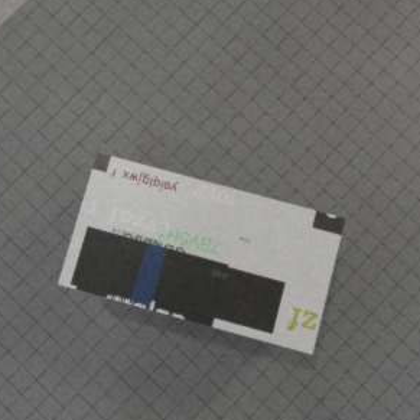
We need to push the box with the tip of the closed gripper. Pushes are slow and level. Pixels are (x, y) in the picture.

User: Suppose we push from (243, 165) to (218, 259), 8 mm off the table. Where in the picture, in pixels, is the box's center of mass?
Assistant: (203, 252)

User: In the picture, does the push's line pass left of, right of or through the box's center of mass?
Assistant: Right of it

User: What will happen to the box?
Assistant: It slides, and turns clockwise by about 20° (seen from above).
